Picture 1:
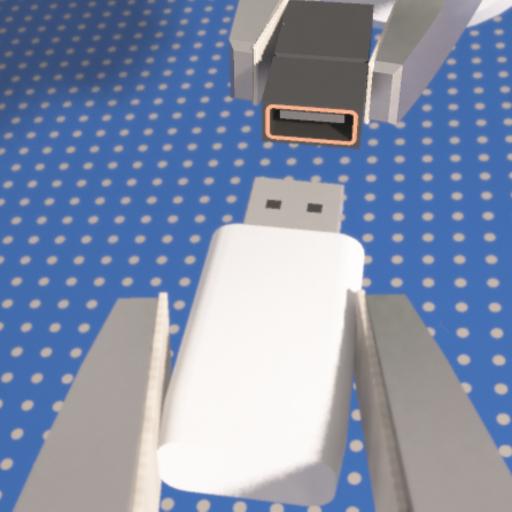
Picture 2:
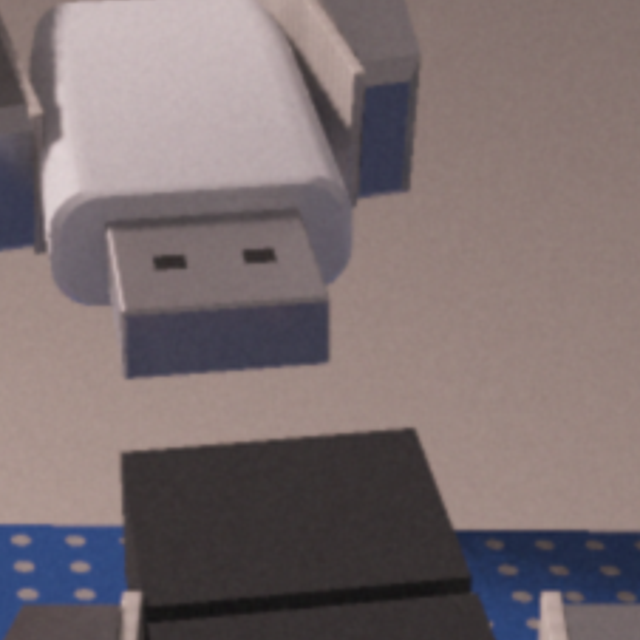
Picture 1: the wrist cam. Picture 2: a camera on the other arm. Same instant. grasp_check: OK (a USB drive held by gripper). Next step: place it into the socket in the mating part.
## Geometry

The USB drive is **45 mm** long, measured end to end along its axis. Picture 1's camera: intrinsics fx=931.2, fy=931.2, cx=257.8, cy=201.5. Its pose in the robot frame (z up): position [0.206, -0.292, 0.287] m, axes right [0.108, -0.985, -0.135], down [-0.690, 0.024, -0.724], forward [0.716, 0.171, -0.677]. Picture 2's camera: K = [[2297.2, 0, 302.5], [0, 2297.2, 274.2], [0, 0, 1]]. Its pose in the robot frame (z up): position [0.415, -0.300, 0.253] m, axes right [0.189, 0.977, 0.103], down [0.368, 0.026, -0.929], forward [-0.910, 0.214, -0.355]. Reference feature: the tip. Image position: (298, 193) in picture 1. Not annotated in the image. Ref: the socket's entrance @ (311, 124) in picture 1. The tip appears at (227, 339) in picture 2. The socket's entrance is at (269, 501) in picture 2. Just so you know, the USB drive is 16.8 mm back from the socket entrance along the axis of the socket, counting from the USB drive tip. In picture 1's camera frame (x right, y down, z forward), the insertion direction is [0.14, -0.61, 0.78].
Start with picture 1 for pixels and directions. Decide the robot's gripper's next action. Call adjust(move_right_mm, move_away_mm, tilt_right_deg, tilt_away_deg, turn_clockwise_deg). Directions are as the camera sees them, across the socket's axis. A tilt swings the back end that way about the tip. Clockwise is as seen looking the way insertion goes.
adjust(0.0, 0.0, 0, 0, 0)

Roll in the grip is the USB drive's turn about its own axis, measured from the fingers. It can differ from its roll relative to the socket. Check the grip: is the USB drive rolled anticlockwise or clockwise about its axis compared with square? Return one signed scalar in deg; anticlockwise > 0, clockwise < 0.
0

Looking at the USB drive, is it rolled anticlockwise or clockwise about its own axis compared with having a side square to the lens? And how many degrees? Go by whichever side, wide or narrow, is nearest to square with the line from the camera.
7° anticlockwise
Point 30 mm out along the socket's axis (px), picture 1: (287, 257)
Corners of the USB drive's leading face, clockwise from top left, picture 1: (254, 175), (344, 183), (342, 210), (254, 202)
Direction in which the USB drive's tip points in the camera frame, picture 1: [0.15, -0.61, 0.78]
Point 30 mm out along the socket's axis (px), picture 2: (200, 236)
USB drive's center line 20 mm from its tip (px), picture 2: (189, 189)
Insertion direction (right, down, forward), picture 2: [0.16, 0.46, -0.87]
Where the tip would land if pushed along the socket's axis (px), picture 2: (269, 501)
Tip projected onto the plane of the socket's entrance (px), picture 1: (311, 124)
